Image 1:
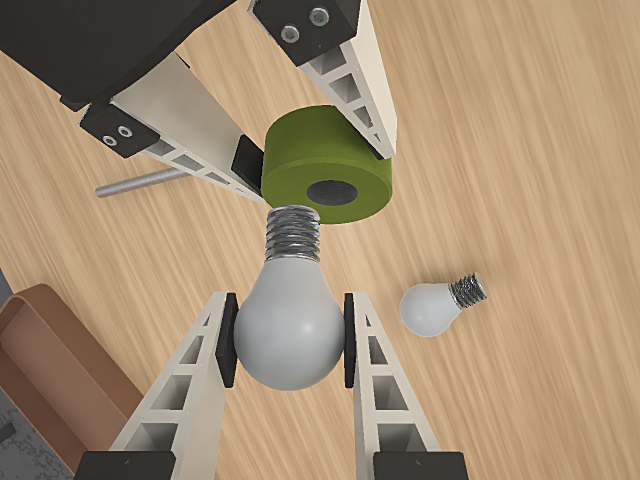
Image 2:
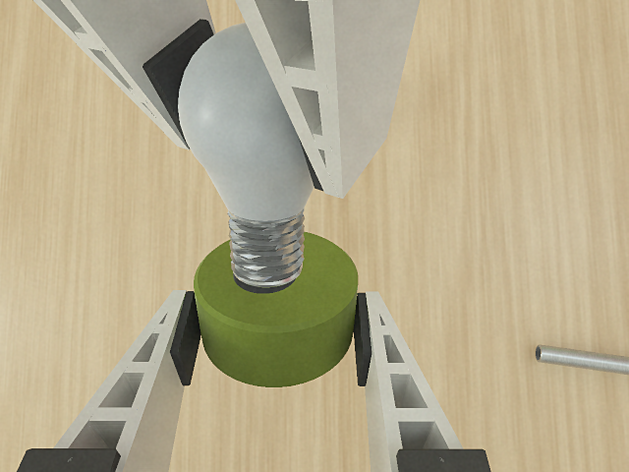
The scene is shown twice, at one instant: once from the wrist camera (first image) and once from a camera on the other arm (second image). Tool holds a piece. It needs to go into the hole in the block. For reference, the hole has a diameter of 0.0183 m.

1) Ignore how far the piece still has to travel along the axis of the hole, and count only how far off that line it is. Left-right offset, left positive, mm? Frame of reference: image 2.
-1 mm
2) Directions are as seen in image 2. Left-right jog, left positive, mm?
1 mm
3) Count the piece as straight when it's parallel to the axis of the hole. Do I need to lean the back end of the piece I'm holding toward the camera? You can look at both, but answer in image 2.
Yes.
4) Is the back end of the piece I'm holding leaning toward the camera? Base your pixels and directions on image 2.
No.
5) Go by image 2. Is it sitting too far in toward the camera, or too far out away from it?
Too far in toward the camera
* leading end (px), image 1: [293, 214]
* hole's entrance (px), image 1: [331, 193]
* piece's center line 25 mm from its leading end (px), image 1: [291, 292]
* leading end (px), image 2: [267, 267]
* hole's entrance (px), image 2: [265, 272]
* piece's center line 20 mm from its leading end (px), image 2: [265, 189]
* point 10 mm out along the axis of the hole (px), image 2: [264, 243]
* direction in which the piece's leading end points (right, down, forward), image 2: [-0.04, 0.87, 0.50]
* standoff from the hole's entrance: 15 mm
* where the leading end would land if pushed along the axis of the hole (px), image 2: [269, 314]
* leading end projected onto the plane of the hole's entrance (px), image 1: [296, 173]
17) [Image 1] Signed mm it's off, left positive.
12 mm
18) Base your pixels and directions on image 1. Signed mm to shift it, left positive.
-12 mm
